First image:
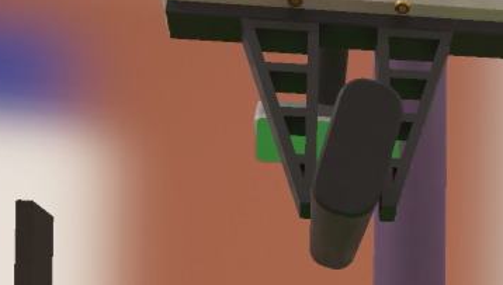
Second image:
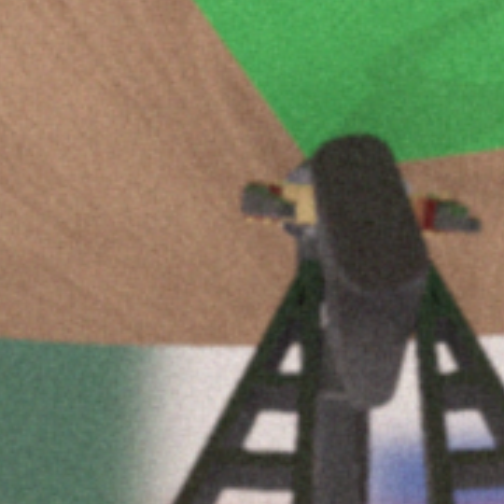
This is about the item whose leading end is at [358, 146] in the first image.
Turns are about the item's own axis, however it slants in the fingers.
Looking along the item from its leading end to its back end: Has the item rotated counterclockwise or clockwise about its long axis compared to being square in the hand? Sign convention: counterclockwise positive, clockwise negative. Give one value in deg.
-15

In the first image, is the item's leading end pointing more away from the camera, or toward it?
toward

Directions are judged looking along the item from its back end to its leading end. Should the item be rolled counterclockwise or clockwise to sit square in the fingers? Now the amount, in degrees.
clockwise, 15 degrees

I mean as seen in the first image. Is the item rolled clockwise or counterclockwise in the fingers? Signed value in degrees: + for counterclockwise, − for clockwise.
-15

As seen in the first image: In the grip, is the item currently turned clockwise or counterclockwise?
clockwise

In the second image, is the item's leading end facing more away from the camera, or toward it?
away
